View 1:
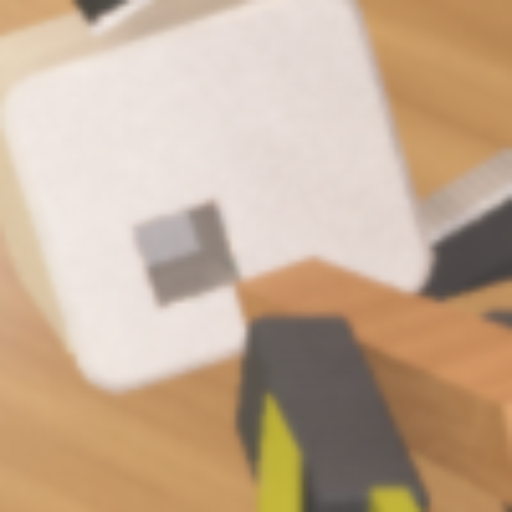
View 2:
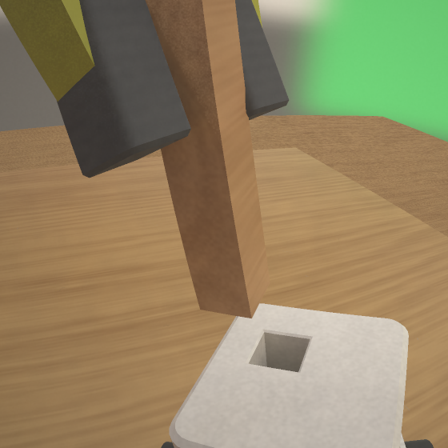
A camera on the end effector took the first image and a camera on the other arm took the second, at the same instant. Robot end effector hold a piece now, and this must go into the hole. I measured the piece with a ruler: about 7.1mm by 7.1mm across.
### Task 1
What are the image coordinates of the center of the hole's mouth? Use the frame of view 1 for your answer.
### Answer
(188, 255)
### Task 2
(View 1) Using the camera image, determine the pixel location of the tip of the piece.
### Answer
(282, 309)
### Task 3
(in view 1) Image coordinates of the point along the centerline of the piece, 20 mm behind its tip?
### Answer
(380, 354)
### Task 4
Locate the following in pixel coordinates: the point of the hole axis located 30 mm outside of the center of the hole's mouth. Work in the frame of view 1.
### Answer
(268, 319)
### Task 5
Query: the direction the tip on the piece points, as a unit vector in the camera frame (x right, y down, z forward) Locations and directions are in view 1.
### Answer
[-0.14, -0.12, 0.98]
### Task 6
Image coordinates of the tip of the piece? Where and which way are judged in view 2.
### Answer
(236, 297)
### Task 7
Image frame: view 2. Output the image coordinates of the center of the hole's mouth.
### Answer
(280, 349)
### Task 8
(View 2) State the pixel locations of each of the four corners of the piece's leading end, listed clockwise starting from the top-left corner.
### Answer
(222, 277), (270, 283), (252, 320), (200, 310)
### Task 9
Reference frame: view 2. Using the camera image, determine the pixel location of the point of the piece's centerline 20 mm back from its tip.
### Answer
(209, 154)
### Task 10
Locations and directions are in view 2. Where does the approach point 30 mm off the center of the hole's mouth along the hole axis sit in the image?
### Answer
(269, 157)
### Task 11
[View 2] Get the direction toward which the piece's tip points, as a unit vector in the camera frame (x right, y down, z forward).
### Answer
[0.08, 0.87, 0.49]
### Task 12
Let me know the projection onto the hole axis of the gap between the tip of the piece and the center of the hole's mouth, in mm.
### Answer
12.2
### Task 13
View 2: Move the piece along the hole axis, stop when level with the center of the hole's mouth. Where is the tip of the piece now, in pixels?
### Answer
(244, 364)
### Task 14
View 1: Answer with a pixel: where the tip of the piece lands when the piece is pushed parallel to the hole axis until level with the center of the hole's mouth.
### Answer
(249, 284)
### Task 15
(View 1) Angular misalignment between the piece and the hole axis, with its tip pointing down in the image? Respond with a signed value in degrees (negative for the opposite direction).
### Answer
1
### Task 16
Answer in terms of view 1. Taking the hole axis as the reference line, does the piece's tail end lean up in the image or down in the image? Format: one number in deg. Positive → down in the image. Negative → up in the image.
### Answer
-1
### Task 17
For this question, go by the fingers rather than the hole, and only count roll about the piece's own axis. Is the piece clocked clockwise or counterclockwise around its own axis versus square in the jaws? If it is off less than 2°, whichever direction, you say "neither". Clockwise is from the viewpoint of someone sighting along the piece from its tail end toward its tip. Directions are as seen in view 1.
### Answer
Counterclockwise
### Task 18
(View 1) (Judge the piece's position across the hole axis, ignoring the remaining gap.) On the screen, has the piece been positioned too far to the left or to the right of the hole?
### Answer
It has been positioned too far to the right.
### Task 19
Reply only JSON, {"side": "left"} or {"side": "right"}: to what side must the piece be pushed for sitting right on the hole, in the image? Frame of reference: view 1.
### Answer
{"side": "left"}
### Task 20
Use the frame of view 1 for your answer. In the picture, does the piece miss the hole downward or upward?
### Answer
It misses downward in the picture.
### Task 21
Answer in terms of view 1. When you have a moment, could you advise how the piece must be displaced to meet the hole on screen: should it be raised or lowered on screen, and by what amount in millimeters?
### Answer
Raised, 2.6 mm
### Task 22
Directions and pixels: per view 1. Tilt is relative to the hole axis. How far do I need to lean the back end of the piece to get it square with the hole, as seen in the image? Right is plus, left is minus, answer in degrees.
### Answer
-7°
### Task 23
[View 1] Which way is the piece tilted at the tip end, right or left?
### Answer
Left
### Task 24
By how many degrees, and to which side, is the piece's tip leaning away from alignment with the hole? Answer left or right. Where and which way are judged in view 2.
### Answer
3 degrees, right
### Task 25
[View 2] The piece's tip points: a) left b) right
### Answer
b
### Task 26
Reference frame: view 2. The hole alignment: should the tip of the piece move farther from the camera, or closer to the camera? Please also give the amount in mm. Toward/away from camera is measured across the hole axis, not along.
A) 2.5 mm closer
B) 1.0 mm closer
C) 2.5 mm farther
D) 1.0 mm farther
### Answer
C
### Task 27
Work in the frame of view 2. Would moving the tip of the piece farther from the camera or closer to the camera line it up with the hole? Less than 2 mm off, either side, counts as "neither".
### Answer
Farther
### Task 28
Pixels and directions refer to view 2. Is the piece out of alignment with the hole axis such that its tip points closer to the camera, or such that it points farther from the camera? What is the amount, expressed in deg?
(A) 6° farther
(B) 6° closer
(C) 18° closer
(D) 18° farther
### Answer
A
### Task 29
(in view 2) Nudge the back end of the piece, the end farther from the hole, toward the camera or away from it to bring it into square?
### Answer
Away from it
